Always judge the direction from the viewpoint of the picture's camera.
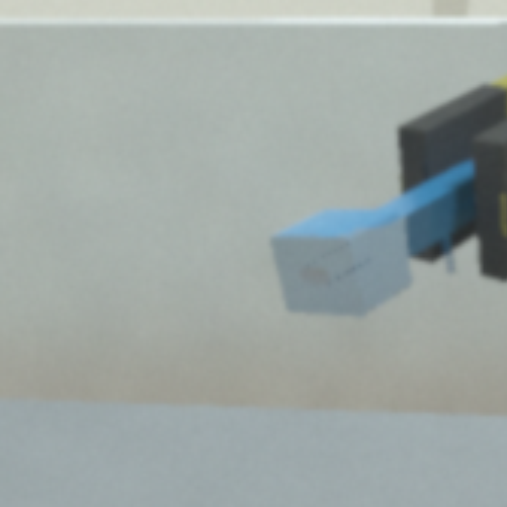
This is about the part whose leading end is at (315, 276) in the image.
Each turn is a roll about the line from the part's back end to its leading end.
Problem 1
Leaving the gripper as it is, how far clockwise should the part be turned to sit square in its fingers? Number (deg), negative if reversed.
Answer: +10
